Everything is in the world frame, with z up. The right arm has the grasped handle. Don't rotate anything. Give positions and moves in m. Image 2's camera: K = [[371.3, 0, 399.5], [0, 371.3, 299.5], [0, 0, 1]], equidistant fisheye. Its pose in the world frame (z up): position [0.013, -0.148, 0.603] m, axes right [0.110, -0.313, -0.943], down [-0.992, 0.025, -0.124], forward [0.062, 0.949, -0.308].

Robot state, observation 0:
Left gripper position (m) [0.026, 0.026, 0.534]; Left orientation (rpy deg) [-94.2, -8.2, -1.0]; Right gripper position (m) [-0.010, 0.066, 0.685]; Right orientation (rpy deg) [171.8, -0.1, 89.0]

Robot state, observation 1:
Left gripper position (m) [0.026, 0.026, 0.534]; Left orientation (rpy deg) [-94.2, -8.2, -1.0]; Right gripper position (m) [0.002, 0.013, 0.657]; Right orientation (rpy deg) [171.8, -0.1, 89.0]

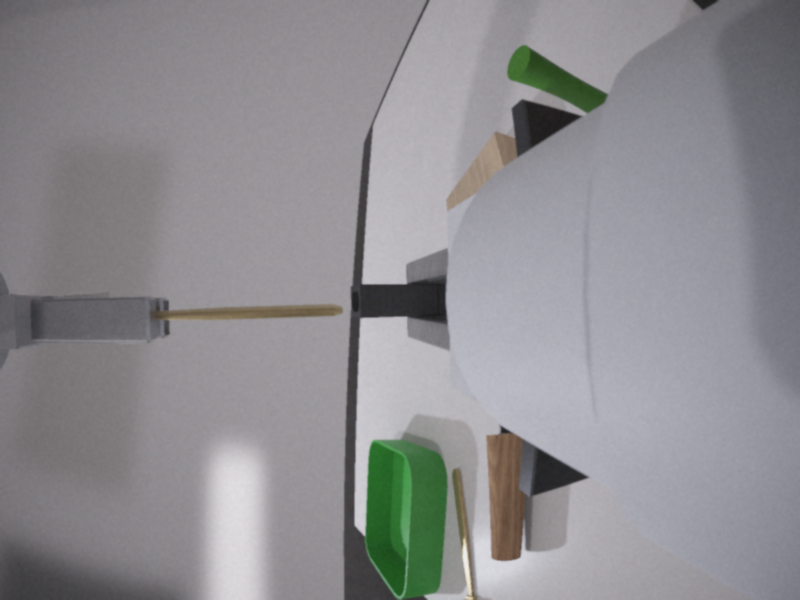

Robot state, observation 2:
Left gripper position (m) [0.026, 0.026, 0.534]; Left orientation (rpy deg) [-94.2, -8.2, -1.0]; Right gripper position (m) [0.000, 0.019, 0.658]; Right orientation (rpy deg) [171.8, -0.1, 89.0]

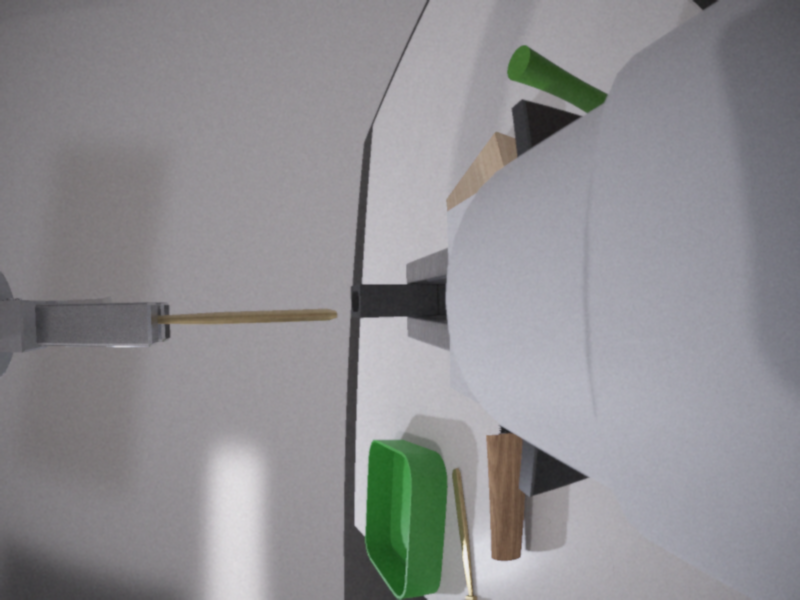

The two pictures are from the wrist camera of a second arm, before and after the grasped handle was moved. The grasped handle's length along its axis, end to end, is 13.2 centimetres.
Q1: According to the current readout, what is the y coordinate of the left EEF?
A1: 0.026 m
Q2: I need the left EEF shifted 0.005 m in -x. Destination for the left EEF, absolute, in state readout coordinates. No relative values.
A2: [0.021, 0.026, 0.534]
